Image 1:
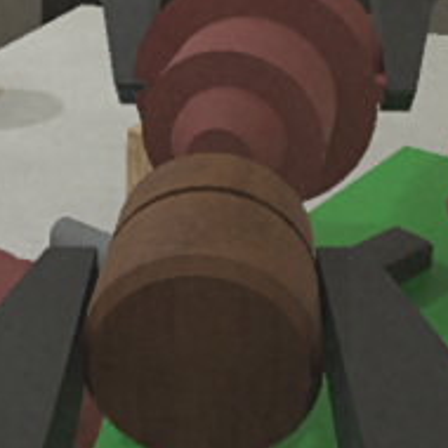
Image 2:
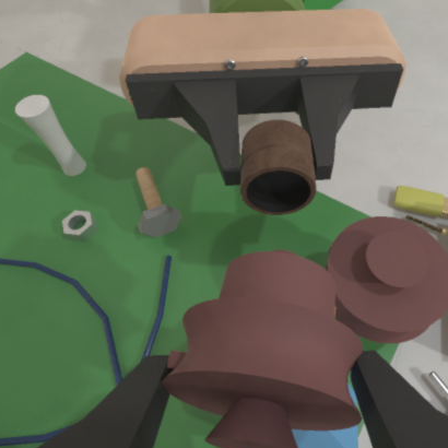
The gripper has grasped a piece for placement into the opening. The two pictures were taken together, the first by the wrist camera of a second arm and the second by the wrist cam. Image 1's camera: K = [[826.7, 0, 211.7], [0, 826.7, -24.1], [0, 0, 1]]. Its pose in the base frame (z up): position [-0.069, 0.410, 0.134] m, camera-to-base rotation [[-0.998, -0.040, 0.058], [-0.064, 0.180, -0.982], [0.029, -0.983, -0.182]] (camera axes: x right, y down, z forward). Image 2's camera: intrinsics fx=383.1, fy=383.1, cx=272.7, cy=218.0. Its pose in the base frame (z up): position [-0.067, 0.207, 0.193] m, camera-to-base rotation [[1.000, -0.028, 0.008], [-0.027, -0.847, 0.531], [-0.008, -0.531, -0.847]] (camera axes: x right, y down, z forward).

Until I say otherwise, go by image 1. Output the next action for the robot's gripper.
Swing the piece's rear end 10 degrees left and 3 degrees away from the camera, pivoting on its tip. Move the piece 2 mm toward the camera. Then guide it straight in.
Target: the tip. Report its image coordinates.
[219, 160]
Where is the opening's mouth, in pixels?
[214, 241]
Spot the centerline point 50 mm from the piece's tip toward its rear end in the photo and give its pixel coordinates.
[269, 60]
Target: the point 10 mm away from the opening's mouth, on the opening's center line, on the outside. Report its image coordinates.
[218, 206]
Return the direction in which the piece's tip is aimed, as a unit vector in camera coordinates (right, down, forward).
[-0.25, 0.28, -0.93]
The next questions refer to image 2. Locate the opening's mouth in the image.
[278, 192]
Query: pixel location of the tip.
[283, 260]
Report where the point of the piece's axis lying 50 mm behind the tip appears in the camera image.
[258, 416]
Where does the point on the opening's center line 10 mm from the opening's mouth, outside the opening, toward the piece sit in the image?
[279, 213]
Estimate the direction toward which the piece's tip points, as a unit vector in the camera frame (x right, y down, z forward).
[0.16, -0.77, 0.61]
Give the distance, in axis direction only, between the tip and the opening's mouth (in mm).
29 mm
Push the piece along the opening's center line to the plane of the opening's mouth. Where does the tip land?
[280, 195]
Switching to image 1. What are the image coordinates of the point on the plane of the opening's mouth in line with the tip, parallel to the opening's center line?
[208, 251]
